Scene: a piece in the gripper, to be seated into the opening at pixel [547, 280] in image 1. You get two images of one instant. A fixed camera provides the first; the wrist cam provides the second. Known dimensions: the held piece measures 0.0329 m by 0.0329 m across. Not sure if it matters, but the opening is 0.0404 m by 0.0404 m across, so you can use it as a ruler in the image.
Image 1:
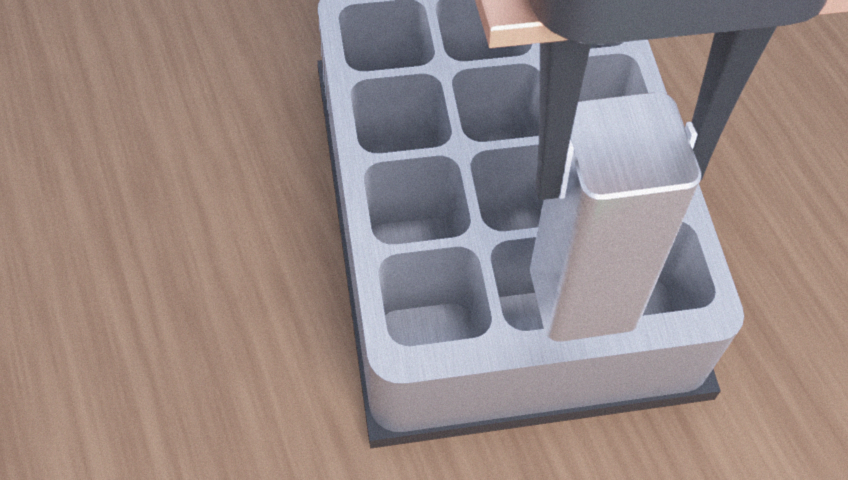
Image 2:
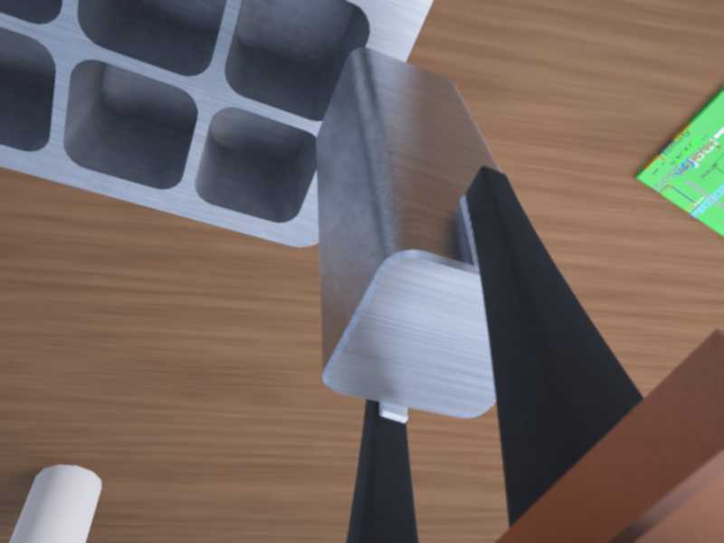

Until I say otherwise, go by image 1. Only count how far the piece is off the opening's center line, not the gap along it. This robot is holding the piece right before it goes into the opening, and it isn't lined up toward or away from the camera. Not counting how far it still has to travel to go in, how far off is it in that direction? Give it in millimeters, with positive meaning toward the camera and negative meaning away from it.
+22 mm
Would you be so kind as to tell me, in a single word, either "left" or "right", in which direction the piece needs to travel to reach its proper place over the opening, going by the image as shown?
left
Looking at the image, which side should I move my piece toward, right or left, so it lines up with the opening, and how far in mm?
Left, 14 mm
